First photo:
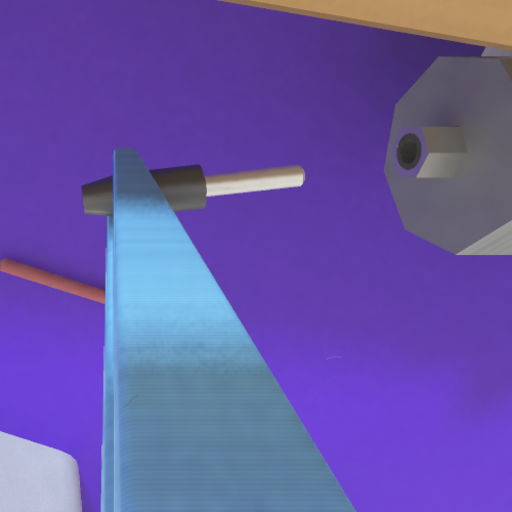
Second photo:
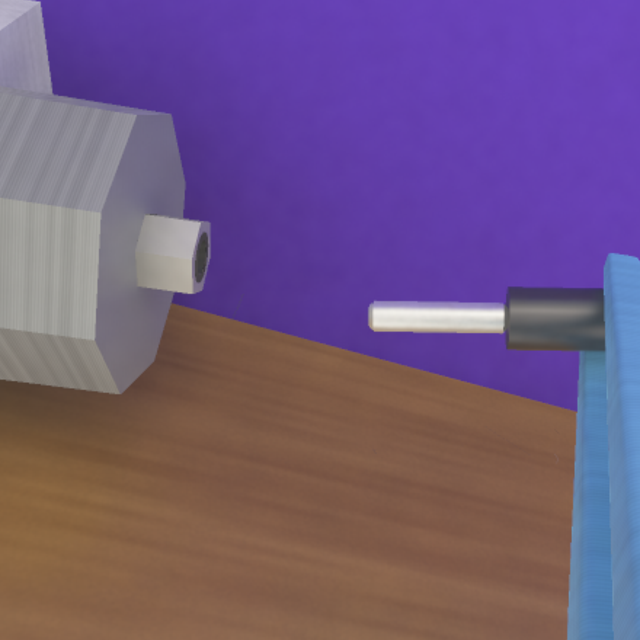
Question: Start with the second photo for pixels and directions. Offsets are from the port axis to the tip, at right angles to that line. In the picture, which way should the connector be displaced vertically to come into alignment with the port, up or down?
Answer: Up
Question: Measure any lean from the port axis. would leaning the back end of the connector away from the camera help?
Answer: yes
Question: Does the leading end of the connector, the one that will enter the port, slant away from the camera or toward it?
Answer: away
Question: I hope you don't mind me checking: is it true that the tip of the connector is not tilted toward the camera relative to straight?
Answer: Yes
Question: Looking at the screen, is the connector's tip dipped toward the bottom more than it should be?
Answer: Yes
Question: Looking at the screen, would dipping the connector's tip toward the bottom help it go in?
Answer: No
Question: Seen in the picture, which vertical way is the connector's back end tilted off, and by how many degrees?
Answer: Up, 7°
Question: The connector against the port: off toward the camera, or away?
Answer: toward the camera
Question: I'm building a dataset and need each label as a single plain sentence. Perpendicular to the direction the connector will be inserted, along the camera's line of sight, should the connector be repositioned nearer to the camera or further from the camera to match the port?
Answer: It should be repositioned further from the camera.
